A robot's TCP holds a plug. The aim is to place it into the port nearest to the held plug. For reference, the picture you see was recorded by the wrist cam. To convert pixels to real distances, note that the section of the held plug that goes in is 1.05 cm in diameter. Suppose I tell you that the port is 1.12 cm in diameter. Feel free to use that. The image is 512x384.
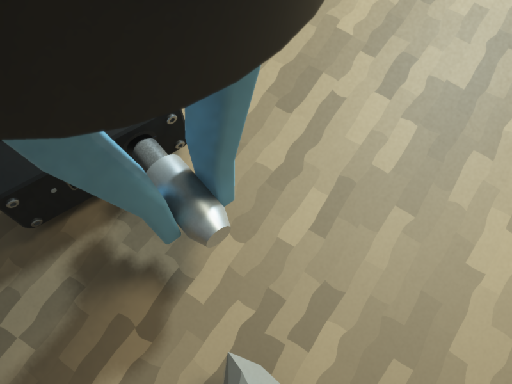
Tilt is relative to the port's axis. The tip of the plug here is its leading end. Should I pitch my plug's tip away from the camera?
No.
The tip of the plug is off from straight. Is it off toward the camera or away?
away
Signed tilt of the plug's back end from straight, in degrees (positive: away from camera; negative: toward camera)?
-3°
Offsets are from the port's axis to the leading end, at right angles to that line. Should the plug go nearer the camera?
No
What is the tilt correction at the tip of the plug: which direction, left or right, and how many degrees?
Right, 7°
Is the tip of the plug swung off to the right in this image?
No.
